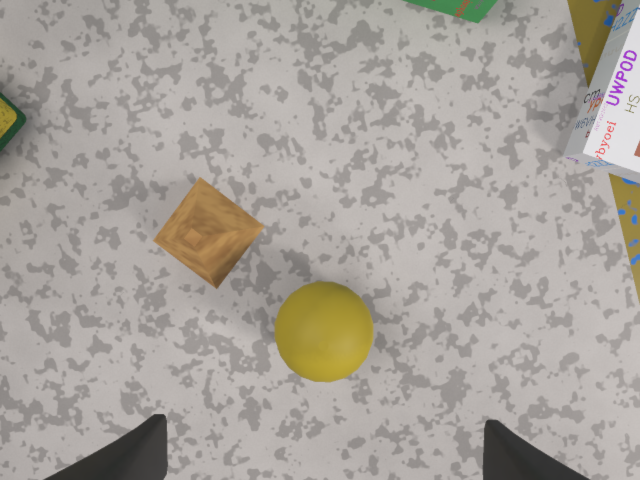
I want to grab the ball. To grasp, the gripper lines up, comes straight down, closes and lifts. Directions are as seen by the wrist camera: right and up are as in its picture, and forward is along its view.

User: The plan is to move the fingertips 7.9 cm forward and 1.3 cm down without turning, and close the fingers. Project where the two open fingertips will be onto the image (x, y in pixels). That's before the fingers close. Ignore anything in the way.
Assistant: (226, 395) and (419, 398)

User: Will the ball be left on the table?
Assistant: Yes
